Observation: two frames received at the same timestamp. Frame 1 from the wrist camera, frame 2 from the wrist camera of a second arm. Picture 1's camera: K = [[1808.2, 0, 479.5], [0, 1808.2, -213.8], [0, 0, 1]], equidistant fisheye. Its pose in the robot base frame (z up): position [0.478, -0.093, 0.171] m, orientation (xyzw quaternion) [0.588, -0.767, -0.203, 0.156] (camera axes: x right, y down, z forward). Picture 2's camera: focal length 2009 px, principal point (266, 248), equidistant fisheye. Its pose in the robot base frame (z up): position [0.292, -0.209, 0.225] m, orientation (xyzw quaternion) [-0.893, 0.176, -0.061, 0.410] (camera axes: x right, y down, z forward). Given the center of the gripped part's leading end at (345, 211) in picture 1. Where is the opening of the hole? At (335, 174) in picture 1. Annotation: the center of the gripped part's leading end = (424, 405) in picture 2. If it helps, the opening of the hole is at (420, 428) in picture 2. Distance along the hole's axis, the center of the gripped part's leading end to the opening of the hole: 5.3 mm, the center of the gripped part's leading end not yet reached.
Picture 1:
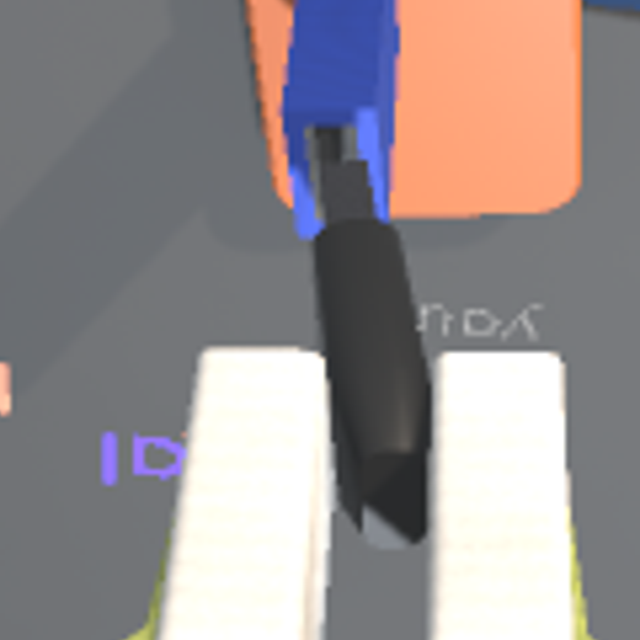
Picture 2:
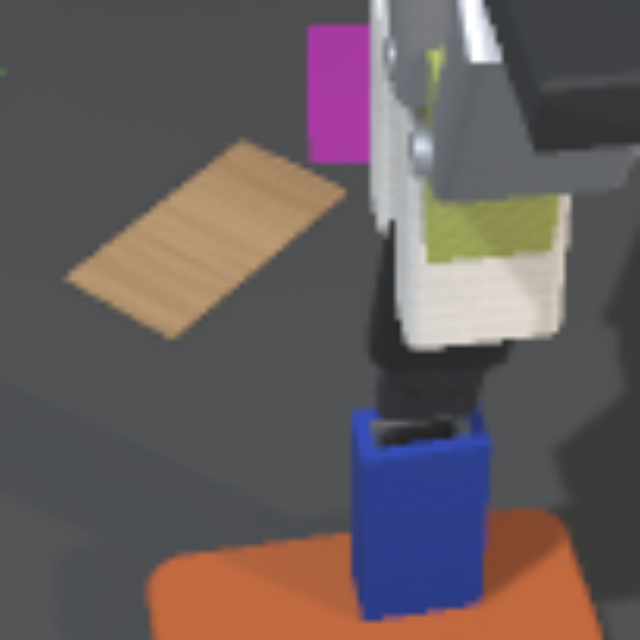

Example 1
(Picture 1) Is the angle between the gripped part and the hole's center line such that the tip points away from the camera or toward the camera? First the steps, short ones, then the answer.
Tip at (345, 211)
30 mm back along its center line: (382, 431)
If it were straight, that would be at (325, 457)
The difference has a component of 25.9 px toward the camera
At about 7.66 px/mm, that's 25.9 / 7.66 = 3.4 mm
Its back end leans asin(3.4 / 30) = 7° that way, so its tip points away from the camera
=> away
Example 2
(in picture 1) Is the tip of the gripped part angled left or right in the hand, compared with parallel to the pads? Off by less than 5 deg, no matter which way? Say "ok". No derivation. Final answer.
left
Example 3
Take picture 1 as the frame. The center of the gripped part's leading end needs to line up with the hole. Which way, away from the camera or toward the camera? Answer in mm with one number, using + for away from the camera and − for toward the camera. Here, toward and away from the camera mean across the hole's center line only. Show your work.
Picture 1: tip at (345, 211), hole at (335, 174)
Picture 2: tip at (424, 405), hole at (420, 428)
Let g be the gap along the axis, d the offset away from picture 1's camera, and s the offset to the right in picture 1
s ≈ 1.3 mm
In picture 1 it looks 3.3 mm out along the axis: 0.67 g + 0.74 d = 3.3
In picture 2 it looks 0.4 mm across the axis (right is positive): -1.0 d + 0.07 s = 0.4
Solving: g = 5.3 mm, d = -0.3 mm
=> 0.3
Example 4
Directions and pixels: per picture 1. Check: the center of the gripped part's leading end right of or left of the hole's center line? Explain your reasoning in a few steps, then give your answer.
Tip at (345, 211), hole at (335, 174)
Gap along the axis ≈ 5.3 mm
Pushed straight in, it lands at (348, 173)
Its miss has a component of 13.1 px right
Scale that way ≈ 10.4 px/mm
Offset = 13.1 / 10.4 = 1.3 mm
=> right
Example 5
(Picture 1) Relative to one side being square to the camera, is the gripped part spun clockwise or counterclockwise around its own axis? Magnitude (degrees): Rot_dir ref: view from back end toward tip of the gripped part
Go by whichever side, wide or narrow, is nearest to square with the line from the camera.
4 deg clockwise
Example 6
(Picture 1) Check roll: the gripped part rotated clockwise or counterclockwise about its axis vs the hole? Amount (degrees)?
2 deg clockwise
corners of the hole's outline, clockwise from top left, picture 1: (303, 126), (356, 125), (366, 221), (316, 221)
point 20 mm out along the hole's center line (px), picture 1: (321, 324)
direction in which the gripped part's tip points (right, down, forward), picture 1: [-0.16, -0.40, 0.90]
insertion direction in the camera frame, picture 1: [0.00, -0.49, 0.87]
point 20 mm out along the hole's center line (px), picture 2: (423, 312)
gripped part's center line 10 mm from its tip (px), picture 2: (435, 356)
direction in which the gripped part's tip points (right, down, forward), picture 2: [-0.08, 0.65, 0.76]
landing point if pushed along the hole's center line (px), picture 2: (423, 435)
